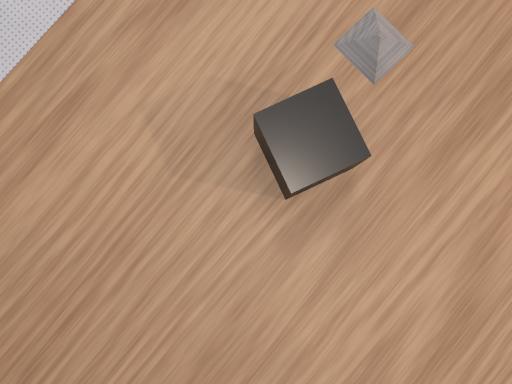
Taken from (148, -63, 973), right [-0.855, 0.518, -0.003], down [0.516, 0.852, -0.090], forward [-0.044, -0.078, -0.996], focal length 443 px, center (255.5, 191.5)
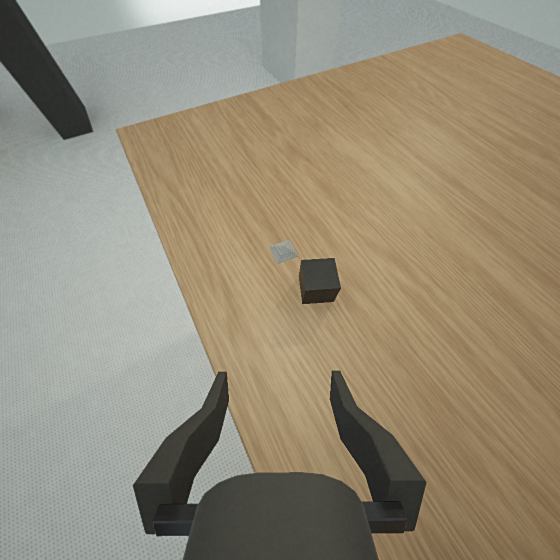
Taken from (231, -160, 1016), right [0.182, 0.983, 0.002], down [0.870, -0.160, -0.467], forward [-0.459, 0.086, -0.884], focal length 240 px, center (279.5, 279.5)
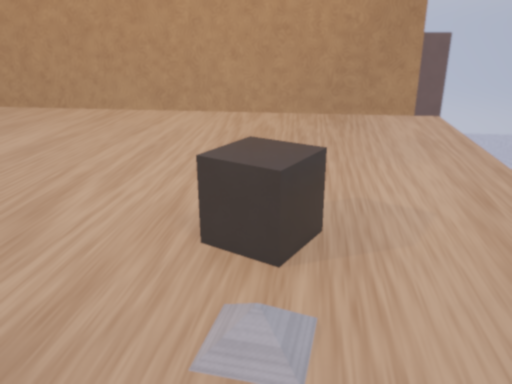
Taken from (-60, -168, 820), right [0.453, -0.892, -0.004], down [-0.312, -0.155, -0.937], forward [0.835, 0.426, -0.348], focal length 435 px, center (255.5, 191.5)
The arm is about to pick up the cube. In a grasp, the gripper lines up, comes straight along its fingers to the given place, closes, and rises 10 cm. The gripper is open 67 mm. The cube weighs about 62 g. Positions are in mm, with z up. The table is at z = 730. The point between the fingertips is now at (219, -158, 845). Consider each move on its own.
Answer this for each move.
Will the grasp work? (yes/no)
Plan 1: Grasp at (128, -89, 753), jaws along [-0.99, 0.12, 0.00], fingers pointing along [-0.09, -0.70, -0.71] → no
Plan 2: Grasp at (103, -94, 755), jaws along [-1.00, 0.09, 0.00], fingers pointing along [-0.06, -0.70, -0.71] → yes
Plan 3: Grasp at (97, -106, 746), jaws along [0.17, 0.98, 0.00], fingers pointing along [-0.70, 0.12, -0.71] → no
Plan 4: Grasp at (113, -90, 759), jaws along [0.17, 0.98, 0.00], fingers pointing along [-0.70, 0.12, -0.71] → yes
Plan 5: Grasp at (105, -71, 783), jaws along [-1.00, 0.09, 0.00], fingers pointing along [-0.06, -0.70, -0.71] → no
